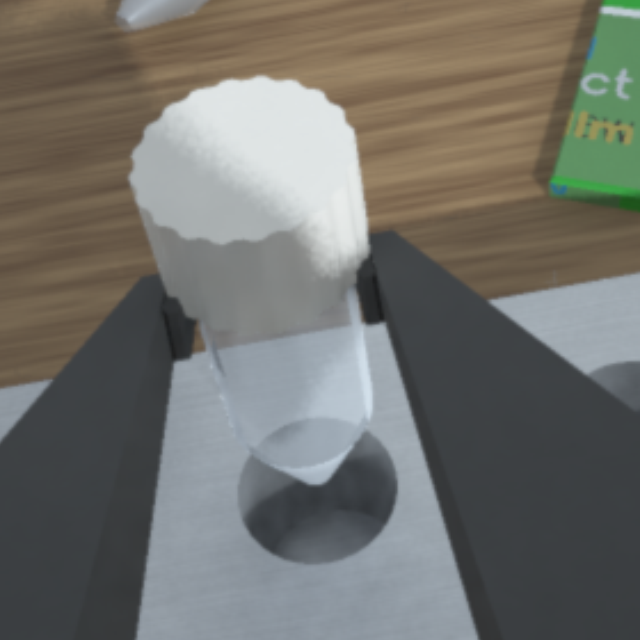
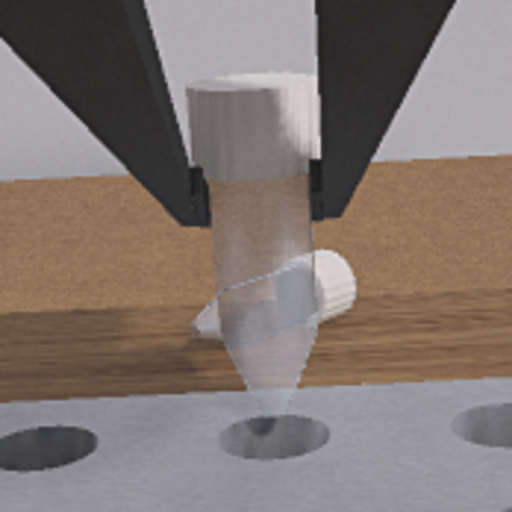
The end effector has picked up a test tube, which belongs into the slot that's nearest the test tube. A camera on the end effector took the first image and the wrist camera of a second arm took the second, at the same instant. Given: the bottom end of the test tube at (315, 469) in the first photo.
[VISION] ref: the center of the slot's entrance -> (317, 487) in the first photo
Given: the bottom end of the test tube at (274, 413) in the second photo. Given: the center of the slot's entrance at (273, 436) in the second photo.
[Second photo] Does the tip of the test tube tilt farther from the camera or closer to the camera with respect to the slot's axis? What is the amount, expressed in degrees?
0 degrees
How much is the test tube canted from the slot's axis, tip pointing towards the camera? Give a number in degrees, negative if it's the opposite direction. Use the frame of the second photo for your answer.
0
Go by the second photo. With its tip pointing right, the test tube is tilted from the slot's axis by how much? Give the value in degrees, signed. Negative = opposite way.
0
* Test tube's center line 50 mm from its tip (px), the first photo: (256, 216)
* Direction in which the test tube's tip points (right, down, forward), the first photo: [0.13, 0.70, 0.71]
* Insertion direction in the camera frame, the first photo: [0.13, 0.70, 0.70]
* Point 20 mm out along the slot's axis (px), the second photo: (266, 333)
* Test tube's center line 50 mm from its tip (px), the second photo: (255, 136)
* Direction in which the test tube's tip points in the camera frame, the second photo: [0.06, 0.92, 0.39]
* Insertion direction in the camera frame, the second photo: [0.06, 0.92, 0.39]
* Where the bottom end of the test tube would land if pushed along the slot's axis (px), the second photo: (276, 436)
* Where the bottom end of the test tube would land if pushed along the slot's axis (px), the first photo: (320, 487)
